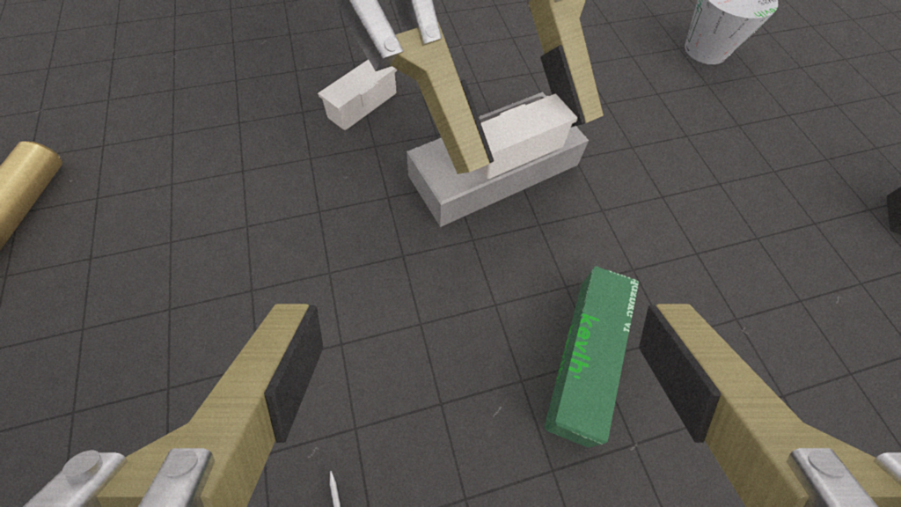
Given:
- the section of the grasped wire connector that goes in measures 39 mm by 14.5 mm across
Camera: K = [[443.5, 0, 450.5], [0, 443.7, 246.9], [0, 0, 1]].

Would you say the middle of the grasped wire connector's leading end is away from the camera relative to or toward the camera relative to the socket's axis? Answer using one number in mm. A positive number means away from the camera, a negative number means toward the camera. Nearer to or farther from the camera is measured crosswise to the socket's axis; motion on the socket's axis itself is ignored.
-19.8
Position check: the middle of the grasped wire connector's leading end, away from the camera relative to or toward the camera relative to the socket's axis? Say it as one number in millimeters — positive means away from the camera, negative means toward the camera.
-19.8
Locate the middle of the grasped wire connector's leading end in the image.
(517, 150)
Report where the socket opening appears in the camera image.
(515, 119)
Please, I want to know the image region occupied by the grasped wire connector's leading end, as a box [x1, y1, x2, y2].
[469, 123, 564, 180]
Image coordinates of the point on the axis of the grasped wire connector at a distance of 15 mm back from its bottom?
(523, 125)
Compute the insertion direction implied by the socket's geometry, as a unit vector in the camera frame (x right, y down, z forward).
[-0.04, 0.48, 0.88]
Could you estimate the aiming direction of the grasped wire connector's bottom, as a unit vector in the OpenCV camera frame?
[-0.04, 0.48, 0.88]
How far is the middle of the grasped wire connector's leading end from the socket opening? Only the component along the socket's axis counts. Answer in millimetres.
2.5 mm
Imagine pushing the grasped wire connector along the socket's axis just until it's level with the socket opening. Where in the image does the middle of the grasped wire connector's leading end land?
(516, 154)
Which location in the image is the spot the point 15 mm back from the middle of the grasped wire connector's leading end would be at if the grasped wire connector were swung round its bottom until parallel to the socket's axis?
(523, 125)
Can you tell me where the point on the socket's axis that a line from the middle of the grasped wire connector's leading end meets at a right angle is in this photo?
(516, 115)
